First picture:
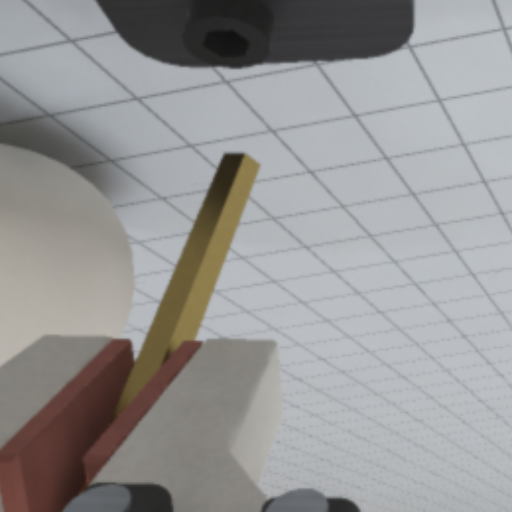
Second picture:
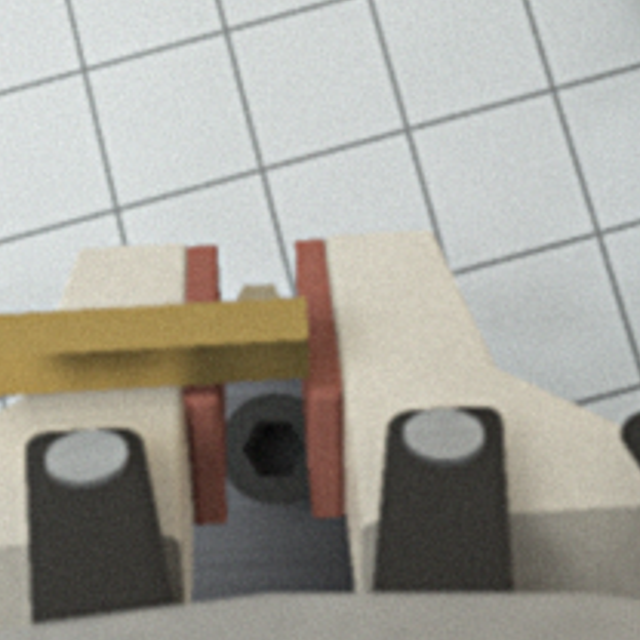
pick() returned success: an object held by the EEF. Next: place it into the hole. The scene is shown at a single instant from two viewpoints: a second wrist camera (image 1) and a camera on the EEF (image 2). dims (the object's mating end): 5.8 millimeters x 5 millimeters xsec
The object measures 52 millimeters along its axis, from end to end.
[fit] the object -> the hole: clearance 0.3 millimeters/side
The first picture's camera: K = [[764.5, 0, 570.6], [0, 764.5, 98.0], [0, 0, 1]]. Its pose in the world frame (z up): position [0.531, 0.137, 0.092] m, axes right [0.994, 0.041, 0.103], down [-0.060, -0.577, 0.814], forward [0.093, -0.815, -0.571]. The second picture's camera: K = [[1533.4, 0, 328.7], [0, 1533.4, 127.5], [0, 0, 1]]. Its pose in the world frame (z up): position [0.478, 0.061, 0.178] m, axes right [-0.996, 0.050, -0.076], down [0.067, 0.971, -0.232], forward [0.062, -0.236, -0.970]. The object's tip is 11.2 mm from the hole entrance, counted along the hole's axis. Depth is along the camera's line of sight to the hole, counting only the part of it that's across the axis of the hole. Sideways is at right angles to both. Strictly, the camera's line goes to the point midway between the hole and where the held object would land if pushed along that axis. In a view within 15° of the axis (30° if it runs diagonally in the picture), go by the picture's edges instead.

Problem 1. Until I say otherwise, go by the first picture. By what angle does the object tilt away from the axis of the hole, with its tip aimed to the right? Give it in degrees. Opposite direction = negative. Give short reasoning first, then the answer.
Tip at (240, 162)
30 mm back along its center line: (158, 368)
If it were straight, that would be at (203, 382)
The difference has a component of 47.8 px to the left
At about 9.62 px/mm, that's 47.8 / 9.62 = 5.0 mm
Its back end leans asin(5.0 / 30) = 10° that way, so its tip points to the right
Answer: +10
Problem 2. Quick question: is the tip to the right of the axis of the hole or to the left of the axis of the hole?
Right
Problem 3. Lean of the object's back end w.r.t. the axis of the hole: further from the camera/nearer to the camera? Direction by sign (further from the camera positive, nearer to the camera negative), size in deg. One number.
-6
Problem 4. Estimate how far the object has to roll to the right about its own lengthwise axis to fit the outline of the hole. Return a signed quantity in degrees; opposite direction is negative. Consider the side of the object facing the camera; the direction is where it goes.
0
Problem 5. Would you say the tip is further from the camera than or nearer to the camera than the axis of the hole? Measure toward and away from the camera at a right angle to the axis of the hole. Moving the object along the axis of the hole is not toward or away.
Further
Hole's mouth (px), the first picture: (227, 44)
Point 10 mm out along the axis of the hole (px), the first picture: (214, 104)
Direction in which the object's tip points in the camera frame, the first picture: [0.01, -0.71, 0.70]
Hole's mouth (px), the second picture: (273, 448)
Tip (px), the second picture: (259, 310)
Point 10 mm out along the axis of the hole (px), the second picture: (262, 445)
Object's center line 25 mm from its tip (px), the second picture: (260, 322)
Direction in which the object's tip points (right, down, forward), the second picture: [-0.05, 0.08, 1.00]
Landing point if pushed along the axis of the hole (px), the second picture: (272, 323)
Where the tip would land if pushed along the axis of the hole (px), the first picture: (251, 97)
